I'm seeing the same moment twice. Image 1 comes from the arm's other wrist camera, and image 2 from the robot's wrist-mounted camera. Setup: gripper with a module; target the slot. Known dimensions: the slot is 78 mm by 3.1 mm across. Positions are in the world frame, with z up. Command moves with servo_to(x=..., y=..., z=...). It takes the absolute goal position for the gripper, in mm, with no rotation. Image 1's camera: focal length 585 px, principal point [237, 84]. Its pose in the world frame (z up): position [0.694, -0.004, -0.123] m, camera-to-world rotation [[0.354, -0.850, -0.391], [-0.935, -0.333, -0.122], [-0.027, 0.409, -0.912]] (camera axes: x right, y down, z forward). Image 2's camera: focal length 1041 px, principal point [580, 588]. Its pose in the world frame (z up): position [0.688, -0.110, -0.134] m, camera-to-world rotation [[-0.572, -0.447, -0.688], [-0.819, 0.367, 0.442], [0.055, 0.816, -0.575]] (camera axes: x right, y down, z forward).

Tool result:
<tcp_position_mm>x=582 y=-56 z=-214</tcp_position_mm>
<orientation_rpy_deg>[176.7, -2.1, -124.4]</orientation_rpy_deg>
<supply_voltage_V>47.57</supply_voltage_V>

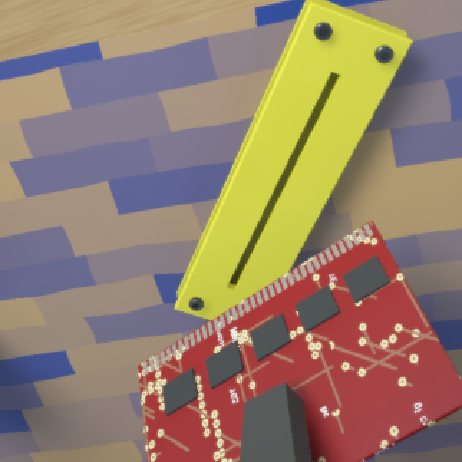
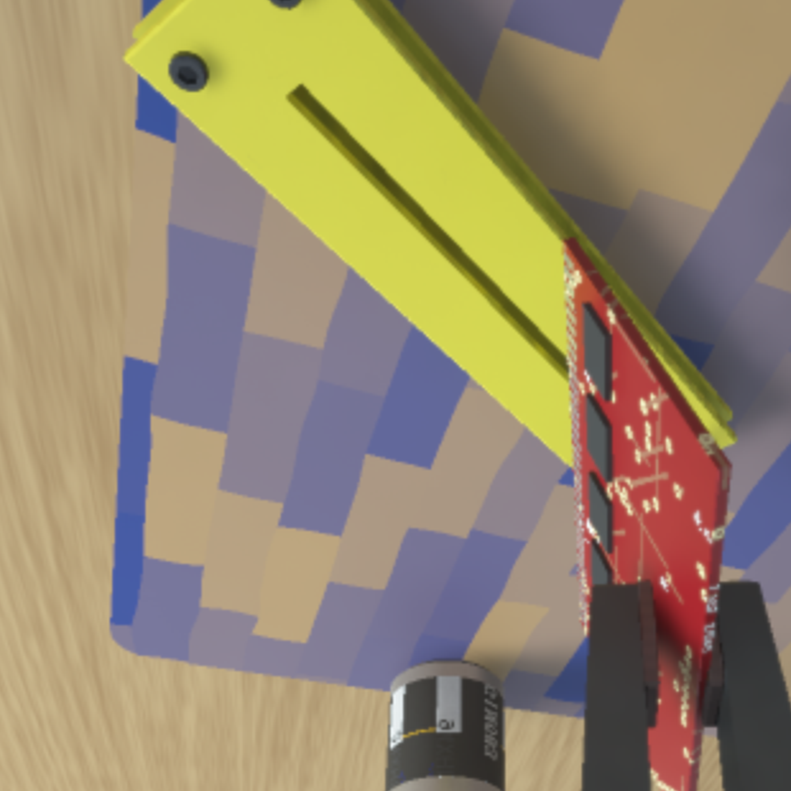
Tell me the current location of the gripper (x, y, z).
x=582 y=-56 z=-214
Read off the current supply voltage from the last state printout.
47.57 V
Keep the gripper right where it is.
servo_to(x=582, y=-56, z=-214)
